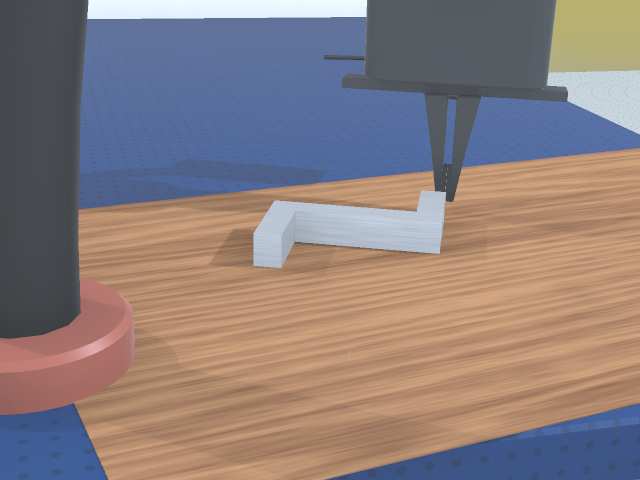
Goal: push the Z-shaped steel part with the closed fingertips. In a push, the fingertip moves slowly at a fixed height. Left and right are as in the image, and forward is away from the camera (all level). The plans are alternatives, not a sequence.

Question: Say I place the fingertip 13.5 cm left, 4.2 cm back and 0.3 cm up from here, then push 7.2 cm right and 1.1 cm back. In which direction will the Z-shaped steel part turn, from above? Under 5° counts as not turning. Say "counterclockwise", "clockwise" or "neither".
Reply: neither

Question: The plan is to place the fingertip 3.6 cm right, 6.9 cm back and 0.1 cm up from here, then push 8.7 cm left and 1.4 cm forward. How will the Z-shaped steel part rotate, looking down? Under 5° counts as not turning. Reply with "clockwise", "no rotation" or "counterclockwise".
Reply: no rotation

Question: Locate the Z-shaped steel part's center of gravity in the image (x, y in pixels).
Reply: [355, 226]

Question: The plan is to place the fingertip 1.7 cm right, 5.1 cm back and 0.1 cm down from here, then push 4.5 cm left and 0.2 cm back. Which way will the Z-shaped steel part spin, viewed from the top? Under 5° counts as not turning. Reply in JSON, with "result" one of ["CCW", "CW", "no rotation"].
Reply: {"result": "no rotation"}

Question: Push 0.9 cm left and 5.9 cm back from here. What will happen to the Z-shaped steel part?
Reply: It slides, and turns clockwise by about 25° (seen from above).

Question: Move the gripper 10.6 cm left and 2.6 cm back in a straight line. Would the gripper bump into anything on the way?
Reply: No.

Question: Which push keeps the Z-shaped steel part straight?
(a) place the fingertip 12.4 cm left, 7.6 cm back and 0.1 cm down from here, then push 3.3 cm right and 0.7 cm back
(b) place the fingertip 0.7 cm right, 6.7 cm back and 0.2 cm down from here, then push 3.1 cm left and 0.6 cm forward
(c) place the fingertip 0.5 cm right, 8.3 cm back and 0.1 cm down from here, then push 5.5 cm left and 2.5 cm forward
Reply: (b)

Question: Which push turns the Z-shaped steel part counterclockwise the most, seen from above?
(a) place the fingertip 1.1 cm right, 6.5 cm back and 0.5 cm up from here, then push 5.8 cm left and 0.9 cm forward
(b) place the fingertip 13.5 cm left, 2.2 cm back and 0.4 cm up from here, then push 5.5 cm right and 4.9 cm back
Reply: (b)

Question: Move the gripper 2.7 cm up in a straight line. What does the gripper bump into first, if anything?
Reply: Nothing

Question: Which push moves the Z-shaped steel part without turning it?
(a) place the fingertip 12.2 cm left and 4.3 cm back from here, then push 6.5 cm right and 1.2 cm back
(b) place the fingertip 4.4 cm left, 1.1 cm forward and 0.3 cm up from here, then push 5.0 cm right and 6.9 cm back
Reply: (a)

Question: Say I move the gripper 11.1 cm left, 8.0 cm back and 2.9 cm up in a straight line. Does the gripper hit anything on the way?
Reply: Yes.

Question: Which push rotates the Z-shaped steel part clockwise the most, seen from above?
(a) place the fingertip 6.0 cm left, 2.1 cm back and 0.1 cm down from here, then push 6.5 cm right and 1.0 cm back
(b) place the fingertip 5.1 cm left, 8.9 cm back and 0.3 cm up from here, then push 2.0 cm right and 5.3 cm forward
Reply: (a)
